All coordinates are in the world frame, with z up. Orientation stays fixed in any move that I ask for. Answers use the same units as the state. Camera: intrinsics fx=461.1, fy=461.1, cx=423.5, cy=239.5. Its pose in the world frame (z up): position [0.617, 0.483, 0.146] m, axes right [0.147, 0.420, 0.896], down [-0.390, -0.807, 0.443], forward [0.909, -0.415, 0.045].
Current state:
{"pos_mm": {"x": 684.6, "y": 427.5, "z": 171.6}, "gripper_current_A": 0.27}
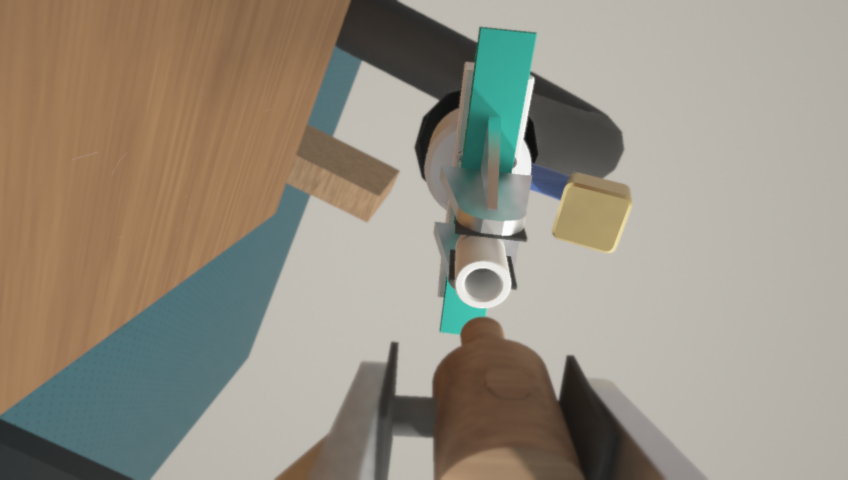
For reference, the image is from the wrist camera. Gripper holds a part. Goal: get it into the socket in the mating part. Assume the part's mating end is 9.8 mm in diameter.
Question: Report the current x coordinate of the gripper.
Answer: 684.6 mm
